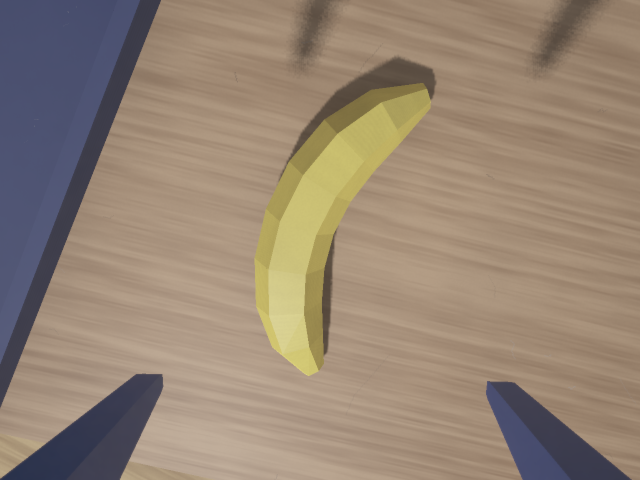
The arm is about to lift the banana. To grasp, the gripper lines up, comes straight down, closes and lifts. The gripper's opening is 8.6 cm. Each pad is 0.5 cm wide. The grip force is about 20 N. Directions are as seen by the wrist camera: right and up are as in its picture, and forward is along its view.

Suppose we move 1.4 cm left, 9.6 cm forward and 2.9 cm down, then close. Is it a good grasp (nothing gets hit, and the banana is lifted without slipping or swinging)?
No.

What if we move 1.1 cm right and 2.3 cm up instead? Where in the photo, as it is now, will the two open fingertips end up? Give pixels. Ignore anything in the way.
(205, 294) and (529, 300)

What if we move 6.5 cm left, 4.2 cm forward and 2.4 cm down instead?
(17, 413) and (261, 419)

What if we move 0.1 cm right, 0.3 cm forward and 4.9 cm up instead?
(170, 198) and (486, 204)

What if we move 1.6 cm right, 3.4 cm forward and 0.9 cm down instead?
(243, 378) and (500, 384)

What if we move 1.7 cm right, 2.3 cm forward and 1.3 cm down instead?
(240, 402) and (516, 408)

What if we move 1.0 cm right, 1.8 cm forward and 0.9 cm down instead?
(214, 392) and (499, 398)
